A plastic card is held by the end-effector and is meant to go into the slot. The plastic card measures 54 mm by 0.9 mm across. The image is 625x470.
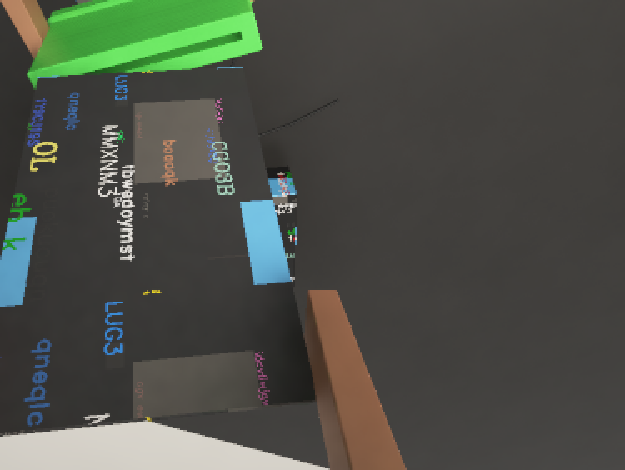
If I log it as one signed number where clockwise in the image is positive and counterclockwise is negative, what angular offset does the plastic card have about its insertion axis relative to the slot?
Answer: 15°
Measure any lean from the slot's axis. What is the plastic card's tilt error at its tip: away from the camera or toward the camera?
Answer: The tip is off by 10° toward the camera.
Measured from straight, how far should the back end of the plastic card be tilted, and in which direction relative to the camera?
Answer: 10°, toward the camera
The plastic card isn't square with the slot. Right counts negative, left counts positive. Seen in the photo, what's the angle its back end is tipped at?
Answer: -5°
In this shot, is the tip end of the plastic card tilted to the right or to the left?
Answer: It's tilted to the left.
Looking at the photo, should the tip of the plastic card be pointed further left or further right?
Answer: It should be pointed further right.
